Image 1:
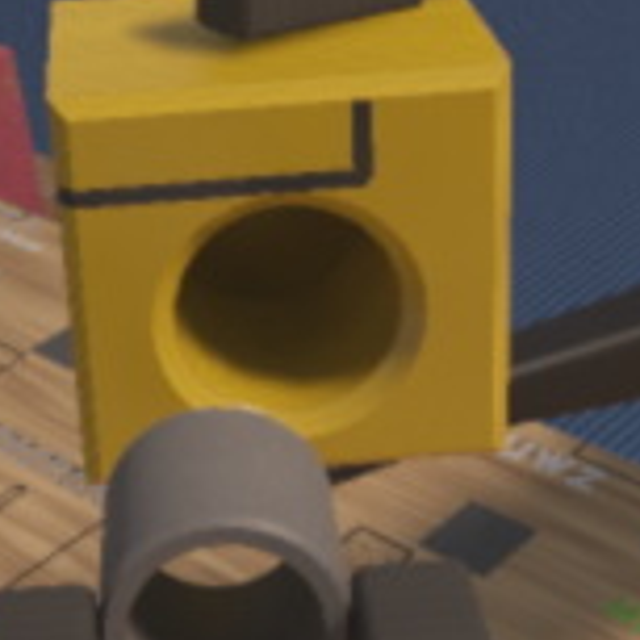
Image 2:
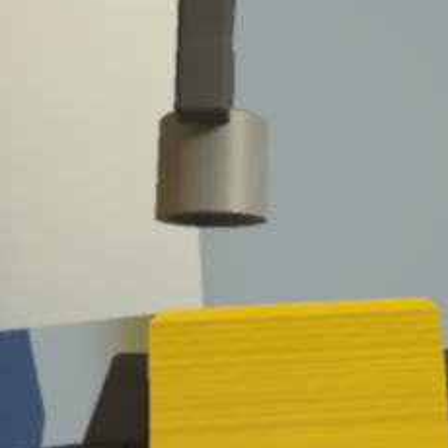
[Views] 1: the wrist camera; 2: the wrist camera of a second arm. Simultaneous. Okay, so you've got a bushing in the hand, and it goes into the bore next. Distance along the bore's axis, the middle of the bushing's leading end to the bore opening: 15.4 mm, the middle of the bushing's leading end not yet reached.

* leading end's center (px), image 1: [217, 509]
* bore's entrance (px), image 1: [290, 320]
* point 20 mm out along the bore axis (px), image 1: [317, 434]
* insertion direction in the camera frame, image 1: [-0.05, -0.39, 0.92]
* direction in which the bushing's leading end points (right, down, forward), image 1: [-0.02, -0.34, 0.94]
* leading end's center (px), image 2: [211, 220]
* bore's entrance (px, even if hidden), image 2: [270, 306]
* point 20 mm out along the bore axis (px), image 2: [265, 184]
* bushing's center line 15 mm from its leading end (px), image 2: [213, 136]
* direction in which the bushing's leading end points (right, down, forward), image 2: [0.00, 0.97, -0.23]
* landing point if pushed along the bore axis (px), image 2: [213, 309]
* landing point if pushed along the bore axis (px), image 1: [206, 416]
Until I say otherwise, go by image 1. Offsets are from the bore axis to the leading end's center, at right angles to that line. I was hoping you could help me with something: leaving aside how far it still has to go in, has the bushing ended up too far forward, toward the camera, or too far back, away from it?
back
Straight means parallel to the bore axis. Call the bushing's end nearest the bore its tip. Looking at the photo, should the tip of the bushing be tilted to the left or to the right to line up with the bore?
To the left.
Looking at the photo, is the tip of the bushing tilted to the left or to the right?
To the right.
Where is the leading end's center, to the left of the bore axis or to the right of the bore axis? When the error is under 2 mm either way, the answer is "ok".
left
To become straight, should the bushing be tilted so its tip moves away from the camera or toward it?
It should be tilted so its tip moves toward the camera.
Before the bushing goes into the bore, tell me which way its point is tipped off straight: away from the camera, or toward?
Away
